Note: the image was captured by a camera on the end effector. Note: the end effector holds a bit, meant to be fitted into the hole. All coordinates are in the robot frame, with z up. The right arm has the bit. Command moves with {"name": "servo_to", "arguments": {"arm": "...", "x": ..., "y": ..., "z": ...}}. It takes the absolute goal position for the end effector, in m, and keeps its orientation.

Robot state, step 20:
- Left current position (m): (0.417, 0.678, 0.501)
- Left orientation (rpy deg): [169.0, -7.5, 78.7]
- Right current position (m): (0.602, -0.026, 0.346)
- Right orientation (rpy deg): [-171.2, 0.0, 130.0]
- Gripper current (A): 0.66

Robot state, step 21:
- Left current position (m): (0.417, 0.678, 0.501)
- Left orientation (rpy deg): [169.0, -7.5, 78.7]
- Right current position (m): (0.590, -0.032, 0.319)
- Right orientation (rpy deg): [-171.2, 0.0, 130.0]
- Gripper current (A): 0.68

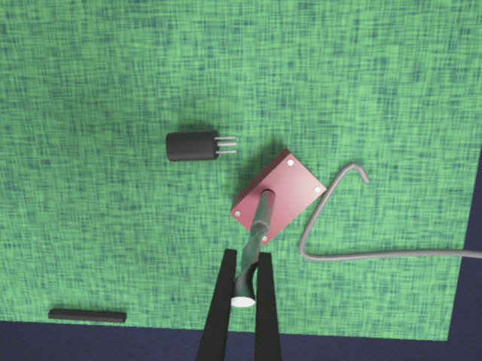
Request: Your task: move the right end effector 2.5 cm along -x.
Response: {"name": "servo_to", "arguments": {"arm": "right", "x": 0.565, "y": -0.032, "z": 0.319}}
